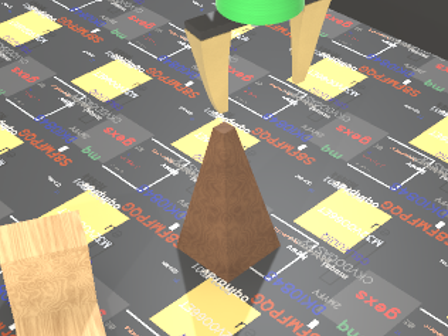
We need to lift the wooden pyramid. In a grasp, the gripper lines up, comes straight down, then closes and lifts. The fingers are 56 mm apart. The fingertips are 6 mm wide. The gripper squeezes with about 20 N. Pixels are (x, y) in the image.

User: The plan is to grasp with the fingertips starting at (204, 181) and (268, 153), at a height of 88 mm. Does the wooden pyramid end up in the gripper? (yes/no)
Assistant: no
